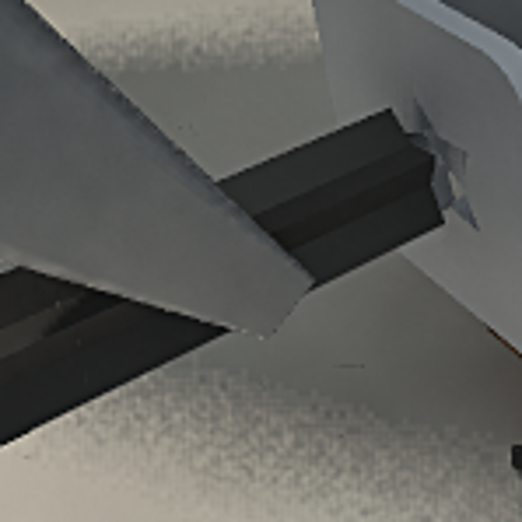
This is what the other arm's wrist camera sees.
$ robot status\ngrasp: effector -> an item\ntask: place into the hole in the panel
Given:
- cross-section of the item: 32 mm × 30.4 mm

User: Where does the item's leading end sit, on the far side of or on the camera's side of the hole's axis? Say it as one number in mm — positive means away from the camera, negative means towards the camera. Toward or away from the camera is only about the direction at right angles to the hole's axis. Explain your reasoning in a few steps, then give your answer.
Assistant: Tip at (409, 169), hole at (437, 167)
Gap along the axis ≈ 4.4 mm
Pushed straight in, it lands at (424, 162)
Its miss has a component of 9.3 px away from the camera
Scale that way ≈ 1.58 px/mm
Offset = 9.3 / 1.58 = 5.9 mm
Final answer: 5.9

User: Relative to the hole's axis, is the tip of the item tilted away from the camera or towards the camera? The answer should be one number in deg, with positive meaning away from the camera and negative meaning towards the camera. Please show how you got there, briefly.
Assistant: If it were straight, the item would be seen about 68° from end-on
It's seen about 64° from end-on
Its rear end leans 68 - 64 = 4° towards the camera, so its tip points away from the camera
Final answer: 4
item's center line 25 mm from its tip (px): (324, 209)
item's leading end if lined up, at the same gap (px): (422, 174)
